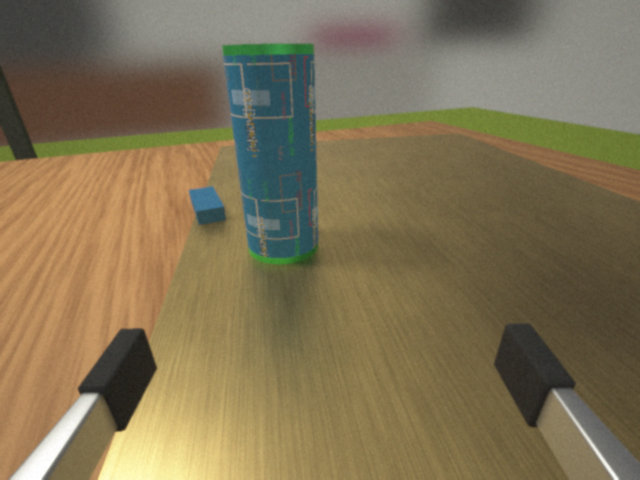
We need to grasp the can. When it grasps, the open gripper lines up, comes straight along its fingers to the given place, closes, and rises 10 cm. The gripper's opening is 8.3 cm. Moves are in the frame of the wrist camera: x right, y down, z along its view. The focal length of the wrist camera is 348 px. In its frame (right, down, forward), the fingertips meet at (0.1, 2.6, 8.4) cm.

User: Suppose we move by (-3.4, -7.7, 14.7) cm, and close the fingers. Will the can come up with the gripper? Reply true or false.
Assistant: true
